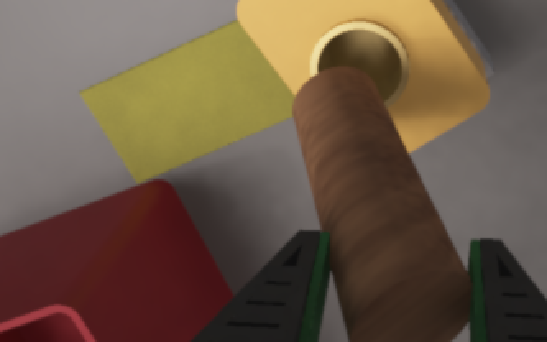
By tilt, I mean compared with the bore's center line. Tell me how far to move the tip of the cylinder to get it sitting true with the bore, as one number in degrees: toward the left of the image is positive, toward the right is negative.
-23.6°

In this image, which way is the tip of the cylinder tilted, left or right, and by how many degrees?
Left, 23.6 degrees

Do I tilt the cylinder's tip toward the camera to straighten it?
No.

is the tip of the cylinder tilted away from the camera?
no

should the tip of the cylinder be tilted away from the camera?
yes

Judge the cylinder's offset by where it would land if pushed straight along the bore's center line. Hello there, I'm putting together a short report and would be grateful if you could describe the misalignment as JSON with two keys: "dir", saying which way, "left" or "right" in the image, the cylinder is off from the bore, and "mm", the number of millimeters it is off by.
{"dir": "left", "mm": 3.6}

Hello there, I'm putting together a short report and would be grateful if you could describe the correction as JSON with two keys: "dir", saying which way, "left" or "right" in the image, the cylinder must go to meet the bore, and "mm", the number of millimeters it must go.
{"dir": "right", "mm": 3.6}

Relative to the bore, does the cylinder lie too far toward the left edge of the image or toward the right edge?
It lies too far toward the left edge.

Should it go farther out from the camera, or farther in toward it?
Farther in toward the camera, 9.6 mm.

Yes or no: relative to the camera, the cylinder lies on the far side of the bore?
Yes
